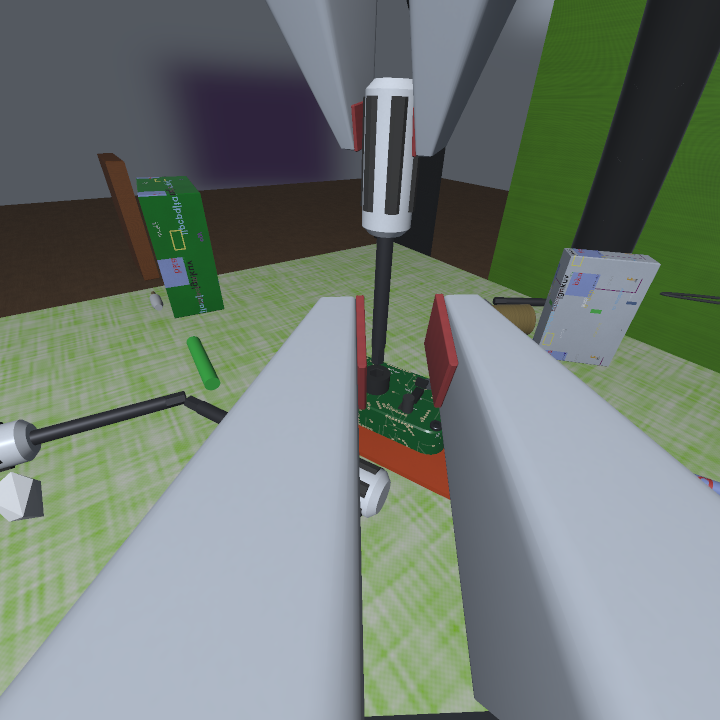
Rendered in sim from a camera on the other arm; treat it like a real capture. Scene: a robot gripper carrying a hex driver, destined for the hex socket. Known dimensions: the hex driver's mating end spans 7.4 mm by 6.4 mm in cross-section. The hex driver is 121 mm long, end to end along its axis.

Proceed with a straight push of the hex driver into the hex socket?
Yes. It's lined up and straight, so slide it straight in.
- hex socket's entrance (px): x=376, y=372
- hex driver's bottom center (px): x=377, y=361
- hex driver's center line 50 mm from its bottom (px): x=383, y=273
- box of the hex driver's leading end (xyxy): [372, 358, 382, 365]
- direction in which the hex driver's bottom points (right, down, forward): [-0.03, 0.83, 0.56]
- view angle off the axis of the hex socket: 53°
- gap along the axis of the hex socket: 7 mm
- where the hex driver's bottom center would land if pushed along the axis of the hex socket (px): x=376, y=372
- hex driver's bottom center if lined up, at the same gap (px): x=377, y=361
